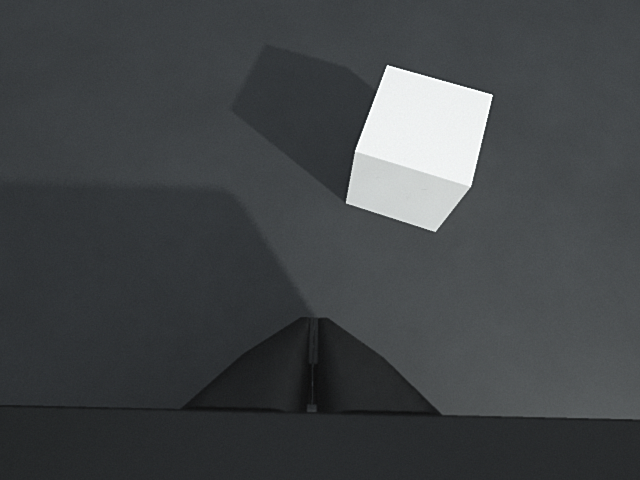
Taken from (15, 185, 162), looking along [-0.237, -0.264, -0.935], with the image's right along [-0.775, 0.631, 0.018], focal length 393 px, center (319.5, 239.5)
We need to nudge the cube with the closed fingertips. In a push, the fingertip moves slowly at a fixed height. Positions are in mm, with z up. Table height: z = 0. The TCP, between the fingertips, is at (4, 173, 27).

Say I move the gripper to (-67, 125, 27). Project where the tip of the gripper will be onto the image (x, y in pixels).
(375, 133)

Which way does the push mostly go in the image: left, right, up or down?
up

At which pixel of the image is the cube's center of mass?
(412, 153)

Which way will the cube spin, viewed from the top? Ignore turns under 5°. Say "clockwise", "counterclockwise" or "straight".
clockwise
